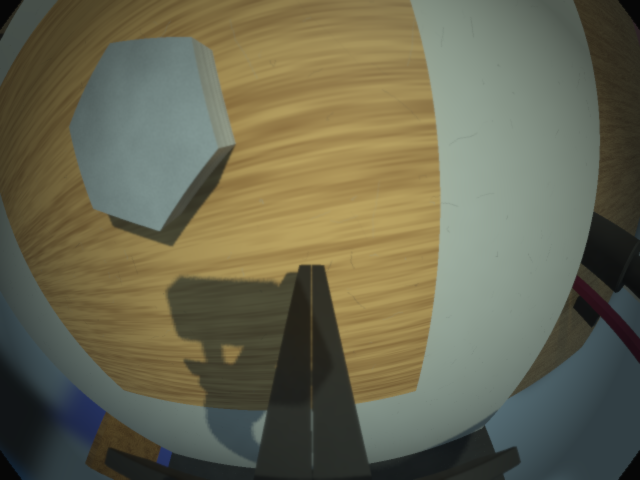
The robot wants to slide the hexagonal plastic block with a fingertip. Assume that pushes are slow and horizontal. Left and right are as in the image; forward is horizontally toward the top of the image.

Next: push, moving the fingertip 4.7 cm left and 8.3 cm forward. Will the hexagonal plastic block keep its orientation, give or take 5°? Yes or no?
No
